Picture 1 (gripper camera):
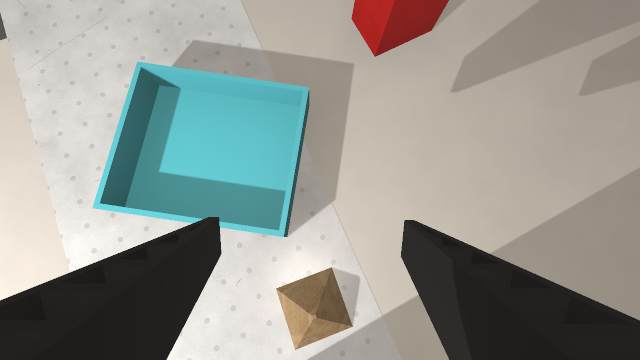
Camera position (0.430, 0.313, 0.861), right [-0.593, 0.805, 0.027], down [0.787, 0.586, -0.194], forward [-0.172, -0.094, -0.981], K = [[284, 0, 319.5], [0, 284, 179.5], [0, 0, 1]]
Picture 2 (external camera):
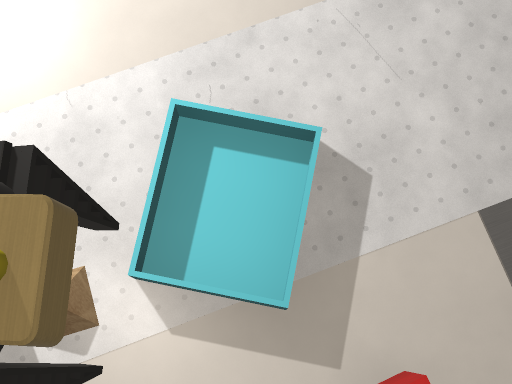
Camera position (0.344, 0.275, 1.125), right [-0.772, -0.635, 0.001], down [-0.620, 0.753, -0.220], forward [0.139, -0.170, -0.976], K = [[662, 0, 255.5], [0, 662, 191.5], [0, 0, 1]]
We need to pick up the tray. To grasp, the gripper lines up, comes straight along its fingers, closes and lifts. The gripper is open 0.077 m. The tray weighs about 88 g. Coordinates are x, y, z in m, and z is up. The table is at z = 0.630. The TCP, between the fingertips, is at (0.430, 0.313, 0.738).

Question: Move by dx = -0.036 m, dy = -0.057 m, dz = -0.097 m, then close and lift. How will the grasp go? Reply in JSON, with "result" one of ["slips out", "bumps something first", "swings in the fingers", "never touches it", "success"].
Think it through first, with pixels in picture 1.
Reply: Open fingertips: (232, 155) and (329, 157)
Their height above the table: 0.012 m
Way in: clear.
The fingers overlap it by 0.024 m from their tips.
Width at the pads: 0.007 m
Once gripped, the pads press on it head-on.
Weight: about 88 g
Center of mass: (215, 152)
The pads can hold that.
Answer: {"result": "success"}
